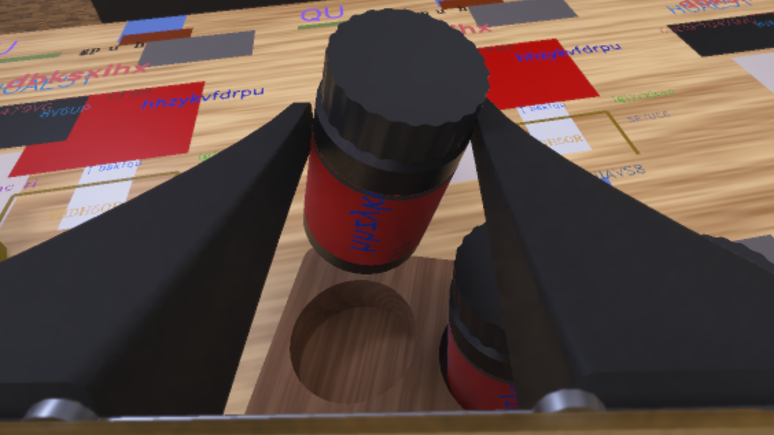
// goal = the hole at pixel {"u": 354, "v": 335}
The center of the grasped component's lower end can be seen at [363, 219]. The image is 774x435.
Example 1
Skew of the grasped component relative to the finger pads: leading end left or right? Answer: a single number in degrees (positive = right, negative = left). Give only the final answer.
-14

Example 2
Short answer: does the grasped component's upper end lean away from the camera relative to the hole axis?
No

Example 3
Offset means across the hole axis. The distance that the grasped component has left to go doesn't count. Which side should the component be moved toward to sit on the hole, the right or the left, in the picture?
left

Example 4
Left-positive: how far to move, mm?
9.5 mm

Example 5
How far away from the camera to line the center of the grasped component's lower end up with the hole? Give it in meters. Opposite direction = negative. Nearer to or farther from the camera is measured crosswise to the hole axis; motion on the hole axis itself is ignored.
-0.0149

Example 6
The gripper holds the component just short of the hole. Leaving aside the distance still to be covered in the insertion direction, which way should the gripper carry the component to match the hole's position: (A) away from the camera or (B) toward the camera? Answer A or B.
B

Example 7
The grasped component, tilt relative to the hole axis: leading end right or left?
Left

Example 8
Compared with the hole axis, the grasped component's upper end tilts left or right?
Right
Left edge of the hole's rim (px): [289, 351]
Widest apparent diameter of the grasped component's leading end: 107 px
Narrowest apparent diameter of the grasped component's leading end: 94 px
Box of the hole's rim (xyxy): [289, 280, 417, 403]
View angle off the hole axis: 28°
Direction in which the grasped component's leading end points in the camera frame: [-0.22, 0.63, 0.74]
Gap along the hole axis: 0.0390 m
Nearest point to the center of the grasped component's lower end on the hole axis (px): [339, 267]
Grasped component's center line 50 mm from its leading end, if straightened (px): [343, 86]
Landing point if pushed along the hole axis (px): [374, 290]
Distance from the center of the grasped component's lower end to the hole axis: 0.0177 m
